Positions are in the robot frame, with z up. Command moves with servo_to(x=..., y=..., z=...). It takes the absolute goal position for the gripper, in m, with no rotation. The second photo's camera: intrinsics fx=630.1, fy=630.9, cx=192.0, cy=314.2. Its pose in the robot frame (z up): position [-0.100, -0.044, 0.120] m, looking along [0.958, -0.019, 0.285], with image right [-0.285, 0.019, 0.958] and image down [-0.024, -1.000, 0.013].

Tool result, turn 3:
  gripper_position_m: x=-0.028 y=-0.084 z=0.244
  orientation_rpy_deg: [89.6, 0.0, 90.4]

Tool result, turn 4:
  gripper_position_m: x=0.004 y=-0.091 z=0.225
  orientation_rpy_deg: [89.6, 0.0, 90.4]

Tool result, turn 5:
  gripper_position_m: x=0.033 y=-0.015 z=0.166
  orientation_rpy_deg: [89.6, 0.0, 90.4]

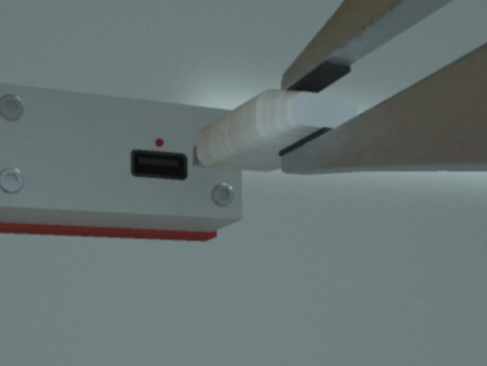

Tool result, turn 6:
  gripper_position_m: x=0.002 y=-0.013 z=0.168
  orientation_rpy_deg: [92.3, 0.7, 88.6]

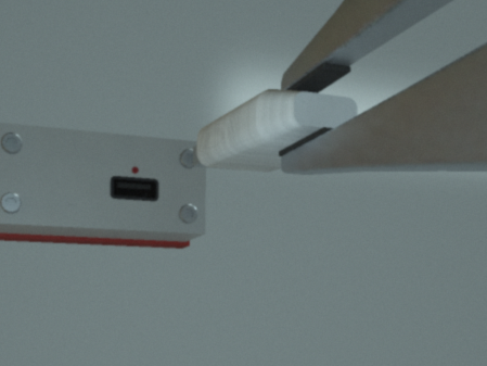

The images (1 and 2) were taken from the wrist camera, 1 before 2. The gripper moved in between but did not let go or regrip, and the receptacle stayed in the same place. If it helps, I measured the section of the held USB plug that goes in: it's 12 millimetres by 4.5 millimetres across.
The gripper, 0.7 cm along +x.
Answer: servo_to(x=0.009, y=-0.013, z=0.168)
